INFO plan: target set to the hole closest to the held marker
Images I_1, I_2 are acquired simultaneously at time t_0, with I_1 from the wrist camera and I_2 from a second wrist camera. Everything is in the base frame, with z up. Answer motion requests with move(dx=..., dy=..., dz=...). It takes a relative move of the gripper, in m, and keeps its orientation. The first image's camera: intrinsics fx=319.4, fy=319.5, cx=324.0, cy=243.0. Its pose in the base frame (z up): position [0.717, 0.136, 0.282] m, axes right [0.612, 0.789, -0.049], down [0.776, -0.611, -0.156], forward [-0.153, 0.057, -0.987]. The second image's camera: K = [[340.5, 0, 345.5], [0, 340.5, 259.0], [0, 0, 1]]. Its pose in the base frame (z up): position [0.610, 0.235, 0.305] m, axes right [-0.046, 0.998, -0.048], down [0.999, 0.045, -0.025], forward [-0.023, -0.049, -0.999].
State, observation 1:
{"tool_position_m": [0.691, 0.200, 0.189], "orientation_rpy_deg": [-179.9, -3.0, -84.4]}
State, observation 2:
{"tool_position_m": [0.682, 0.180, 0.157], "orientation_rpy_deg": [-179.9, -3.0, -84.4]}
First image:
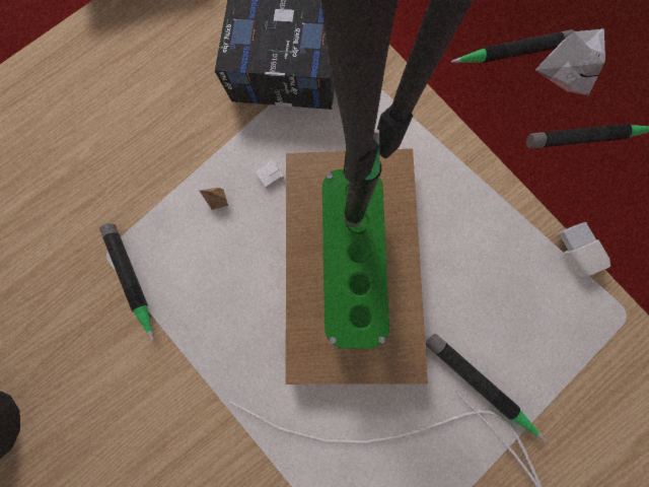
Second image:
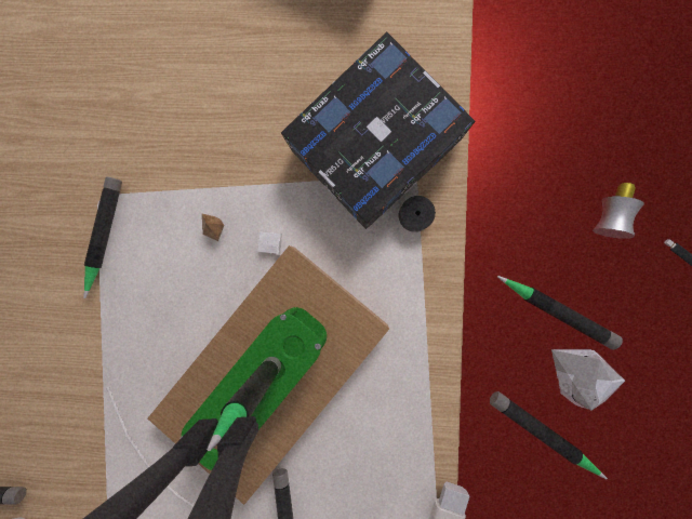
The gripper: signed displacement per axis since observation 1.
[-0.009, -0.020, -0.032]
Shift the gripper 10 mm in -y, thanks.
move(dx=0.000, dy=-0.010, dz=0.000)
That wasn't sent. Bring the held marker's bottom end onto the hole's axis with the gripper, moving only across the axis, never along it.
move(dx=0.004, dy=0.001, dz=0.000)
